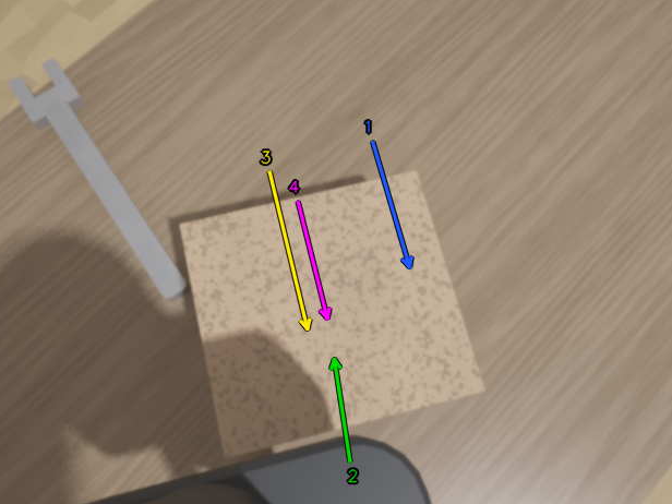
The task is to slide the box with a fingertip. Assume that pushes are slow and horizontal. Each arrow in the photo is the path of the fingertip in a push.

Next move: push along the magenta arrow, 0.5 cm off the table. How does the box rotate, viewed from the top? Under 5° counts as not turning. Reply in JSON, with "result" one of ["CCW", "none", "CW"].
{"result": "none"}
